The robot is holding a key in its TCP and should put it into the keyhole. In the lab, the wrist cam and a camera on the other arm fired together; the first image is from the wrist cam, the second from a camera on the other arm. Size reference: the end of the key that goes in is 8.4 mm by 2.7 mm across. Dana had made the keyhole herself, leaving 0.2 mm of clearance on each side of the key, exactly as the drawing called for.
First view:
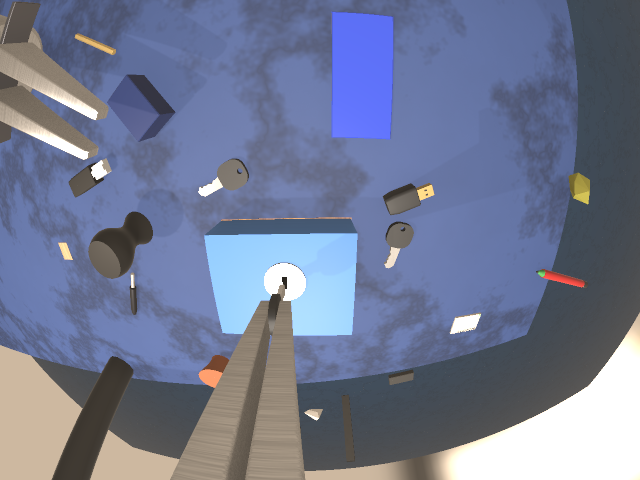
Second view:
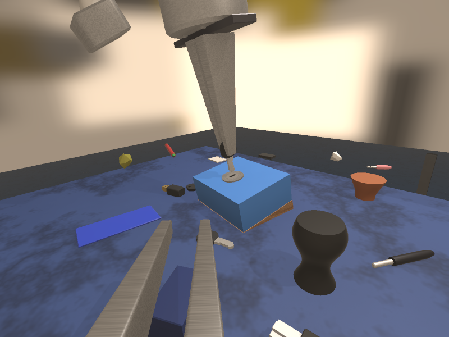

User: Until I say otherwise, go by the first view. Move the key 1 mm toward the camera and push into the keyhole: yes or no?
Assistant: Yes. It's already straight, so go ahead.

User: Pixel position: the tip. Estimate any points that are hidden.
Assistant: (282, 288)

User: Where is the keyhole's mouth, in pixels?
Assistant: (284, 282)

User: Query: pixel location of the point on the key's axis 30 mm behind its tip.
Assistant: (275, 315)

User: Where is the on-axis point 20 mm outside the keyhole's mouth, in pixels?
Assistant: (281, 299)

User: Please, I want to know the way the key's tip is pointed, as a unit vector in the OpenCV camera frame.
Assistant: [0.01, -0.30, 0.95]

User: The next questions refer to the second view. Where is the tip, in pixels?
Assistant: (232, 171)

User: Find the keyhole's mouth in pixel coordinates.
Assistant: (232, 175)

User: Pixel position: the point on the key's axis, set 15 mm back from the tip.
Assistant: (230, 159)

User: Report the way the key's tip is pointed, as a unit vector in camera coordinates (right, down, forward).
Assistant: [0.18, 0.88, 0.44]

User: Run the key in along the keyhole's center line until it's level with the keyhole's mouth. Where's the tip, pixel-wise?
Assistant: (233, 175)

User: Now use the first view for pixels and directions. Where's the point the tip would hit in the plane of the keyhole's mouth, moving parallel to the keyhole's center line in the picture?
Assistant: (283, 283)
